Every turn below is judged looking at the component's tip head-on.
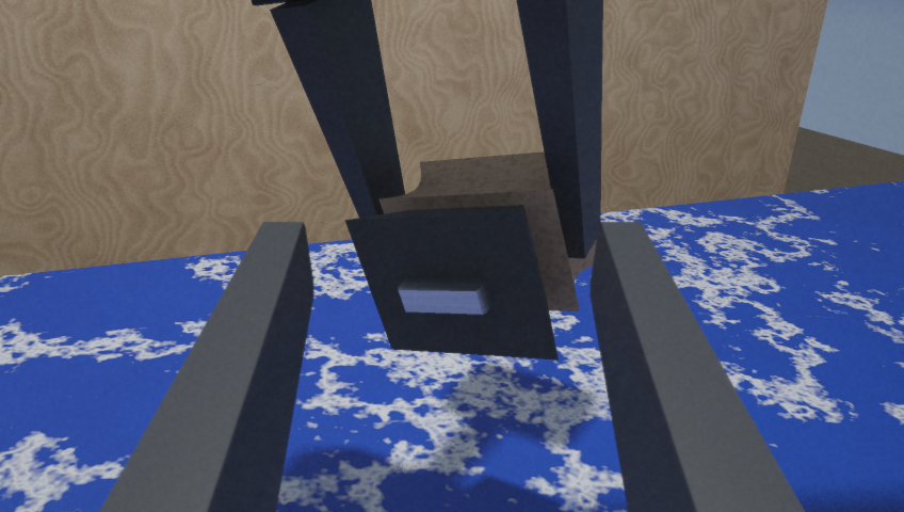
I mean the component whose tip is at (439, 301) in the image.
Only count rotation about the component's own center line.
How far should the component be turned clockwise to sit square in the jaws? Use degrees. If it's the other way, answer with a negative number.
+5
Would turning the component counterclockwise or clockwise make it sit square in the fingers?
Clockwise
